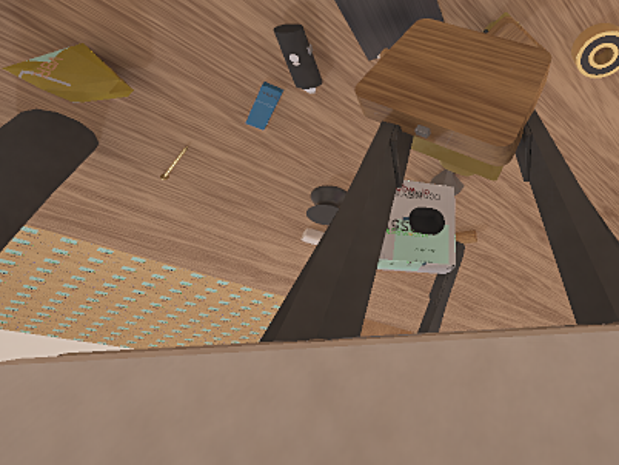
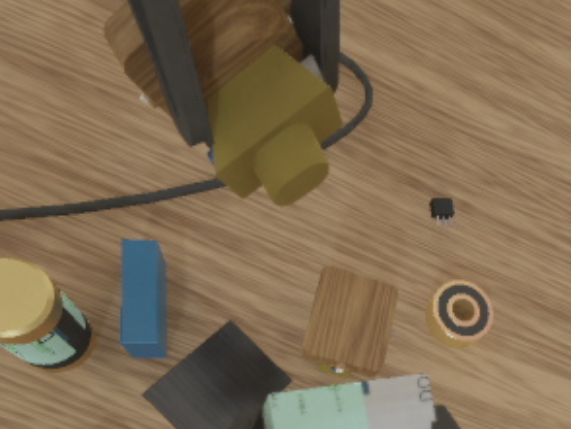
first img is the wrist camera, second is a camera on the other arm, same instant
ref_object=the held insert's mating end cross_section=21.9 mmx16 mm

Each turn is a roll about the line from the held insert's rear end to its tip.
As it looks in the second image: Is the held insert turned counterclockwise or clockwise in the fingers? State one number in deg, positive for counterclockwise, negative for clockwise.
27
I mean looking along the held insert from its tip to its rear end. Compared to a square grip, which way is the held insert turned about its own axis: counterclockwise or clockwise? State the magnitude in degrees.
27° counterclockwise
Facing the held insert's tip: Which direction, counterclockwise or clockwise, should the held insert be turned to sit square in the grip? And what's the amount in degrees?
27° clockwise
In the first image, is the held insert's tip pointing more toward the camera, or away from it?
away
